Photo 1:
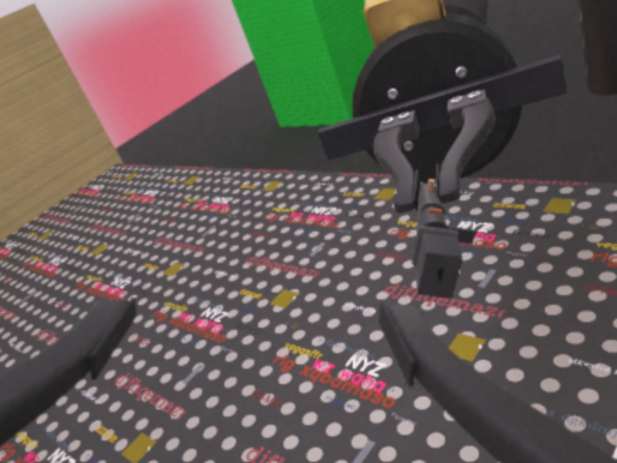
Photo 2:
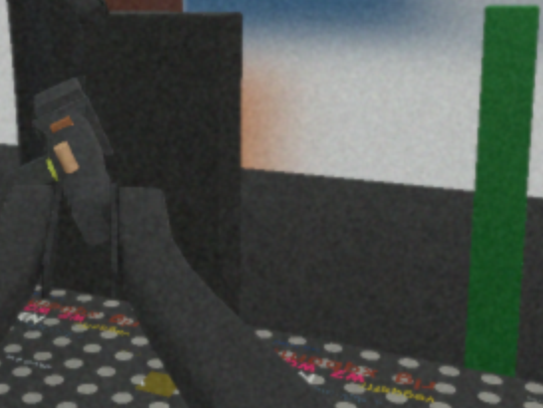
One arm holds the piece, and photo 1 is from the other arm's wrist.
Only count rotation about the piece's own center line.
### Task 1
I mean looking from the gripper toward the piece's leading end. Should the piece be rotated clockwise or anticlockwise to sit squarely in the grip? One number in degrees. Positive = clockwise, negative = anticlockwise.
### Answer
26
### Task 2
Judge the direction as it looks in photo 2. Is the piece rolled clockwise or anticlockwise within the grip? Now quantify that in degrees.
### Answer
Anticlockwise, 26°
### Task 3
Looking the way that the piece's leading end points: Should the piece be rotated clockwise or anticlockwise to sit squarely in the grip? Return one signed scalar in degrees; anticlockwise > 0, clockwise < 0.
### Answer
-26
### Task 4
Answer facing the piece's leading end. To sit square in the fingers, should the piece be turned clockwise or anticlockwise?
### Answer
Anticlockwise
